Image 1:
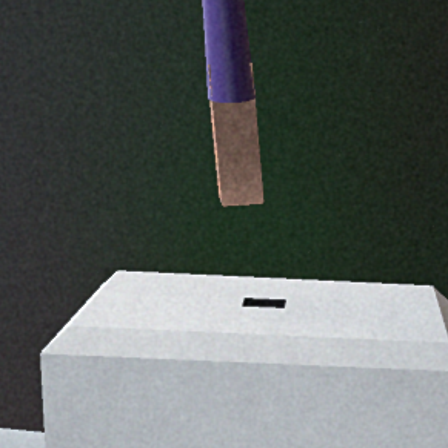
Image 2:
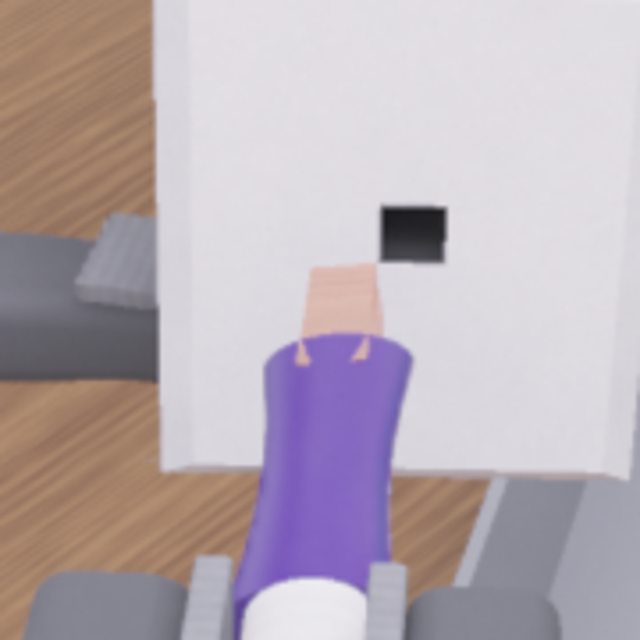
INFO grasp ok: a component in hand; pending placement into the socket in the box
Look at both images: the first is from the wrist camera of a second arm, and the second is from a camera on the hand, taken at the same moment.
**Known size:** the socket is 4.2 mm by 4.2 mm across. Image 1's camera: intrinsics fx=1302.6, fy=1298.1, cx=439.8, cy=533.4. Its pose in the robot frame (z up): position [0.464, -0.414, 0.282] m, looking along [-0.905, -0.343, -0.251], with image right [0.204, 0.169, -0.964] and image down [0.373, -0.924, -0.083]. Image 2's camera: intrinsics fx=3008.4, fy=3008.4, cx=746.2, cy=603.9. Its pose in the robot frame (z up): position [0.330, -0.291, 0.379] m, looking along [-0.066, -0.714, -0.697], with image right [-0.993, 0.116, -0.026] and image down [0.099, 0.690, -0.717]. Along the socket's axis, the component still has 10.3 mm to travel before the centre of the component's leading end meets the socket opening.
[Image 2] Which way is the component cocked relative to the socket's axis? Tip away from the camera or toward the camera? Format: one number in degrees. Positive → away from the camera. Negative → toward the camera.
+5
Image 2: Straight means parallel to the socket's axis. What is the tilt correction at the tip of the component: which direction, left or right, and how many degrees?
Left, 3°
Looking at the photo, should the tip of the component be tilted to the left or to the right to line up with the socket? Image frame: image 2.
To the left.
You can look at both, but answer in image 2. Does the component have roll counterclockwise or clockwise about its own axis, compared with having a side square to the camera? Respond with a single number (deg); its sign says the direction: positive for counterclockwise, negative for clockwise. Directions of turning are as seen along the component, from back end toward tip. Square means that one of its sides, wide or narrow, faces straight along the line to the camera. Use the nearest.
+13
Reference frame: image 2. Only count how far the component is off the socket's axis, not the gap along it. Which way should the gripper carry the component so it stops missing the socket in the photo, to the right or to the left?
It should carry it to the right.
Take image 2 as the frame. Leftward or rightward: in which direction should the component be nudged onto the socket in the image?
Rightward
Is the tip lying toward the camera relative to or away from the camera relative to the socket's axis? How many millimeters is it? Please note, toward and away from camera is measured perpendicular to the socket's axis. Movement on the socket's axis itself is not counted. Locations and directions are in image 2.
Toward, 2.2 mm
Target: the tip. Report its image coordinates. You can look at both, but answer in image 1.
[241, 201]
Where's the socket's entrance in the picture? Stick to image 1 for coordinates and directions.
[264, 302]
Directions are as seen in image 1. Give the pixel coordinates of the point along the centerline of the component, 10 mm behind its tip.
[231, 87]
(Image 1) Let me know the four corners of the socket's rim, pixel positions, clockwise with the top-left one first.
[244, 297], [286, 299], [284, 308], [241, 306]
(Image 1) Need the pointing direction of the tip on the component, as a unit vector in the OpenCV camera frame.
[0.03, 0.90, 0.43]
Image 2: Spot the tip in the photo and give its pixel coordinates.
[347, 293]
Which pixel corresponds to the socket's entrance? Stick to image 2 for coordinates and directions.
[413, 234]
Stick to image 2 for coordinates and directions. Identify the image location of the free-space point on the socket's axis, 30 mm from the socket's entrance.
[427, 521]
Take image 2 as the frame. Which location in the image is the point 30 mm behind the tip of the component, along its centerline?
[315, 562]
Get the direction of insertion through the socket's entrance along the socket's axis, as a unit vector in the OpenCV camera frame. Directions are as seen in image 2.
[-0.11, -0.61, 0.79]
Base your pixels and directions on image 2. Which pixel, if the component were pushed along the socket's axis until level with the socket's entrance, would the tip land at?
[346, 204]
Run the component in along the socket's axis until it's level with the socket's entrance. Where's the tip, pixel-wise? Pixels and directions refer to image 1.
[240, 310]
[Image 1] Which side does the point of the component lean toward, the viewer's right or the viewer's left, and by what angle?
The viewer's right, 5°
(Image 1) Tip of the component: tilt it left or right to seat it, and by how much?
Left by 5°
